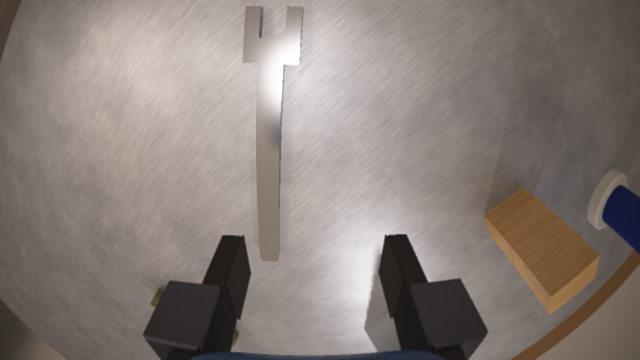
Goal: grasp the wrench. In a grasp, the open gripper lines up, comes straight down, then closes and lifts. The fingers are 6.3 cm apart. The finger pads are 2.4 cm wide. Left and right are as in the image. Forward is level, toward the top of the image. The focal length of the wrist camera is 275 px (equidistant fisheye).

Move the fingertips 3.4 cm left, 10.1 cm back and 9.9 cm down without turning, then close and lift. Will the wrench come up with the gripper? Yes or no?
No
